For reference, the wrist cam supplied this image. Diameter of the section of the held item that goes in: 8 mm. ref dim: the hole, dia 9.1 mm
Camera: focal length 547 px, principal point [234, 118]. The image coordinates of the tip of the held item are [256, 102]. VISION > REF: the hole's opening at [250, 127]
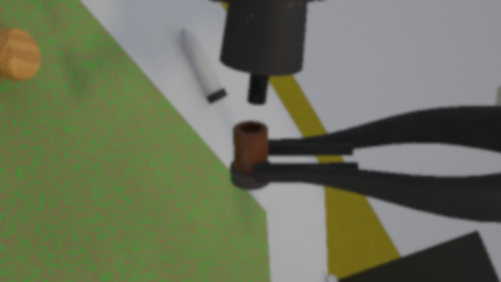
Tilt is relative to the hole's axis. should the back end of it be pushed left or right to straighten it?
left
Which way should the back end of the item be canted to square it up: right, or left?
It should be canted left.
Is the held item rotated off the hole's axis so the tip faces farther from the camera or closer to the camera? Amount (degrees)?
Closer, 3°
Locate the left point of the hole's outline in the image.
[239, 127]
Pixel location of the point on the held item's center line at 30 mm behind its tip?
[265, 26]
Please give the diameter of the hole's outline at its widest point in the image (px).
23 px
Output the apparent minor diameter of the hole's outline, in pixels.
10 px
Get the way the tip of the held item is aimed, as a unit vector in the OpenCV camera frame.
[-0.09, 0.92, 0.38]
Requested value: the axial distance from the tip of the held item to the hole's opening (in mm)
11 mm
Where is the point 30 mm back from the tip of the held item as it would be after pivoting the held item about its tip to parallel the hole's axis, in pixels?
[256, 26]
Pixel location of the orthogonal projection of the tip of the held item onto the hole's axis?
[250, 102]
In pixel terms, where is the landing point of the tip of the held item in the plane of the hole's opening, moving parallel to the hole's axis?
[256, 127]
